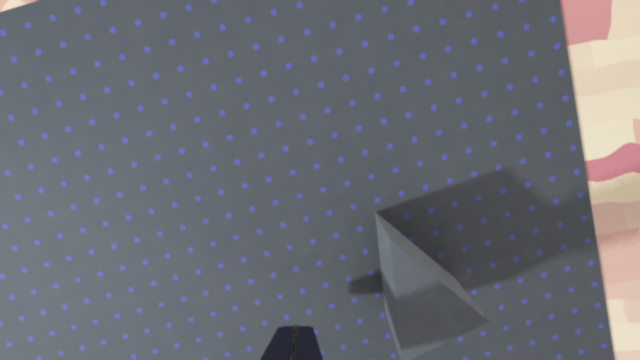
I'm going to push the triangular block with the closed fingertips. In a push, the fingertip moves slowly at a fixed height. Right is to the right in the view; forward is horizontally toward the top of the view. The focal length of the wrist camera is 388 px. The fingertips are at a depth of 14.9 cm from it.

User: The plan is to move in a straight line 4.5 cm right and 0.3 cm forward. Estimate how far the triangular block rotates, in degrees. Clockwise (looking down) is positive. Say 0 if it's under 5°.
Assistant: -39

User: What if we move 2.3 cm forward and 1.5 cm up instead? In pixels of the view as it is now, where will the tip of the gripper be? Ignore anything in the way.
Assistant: [292, 292]
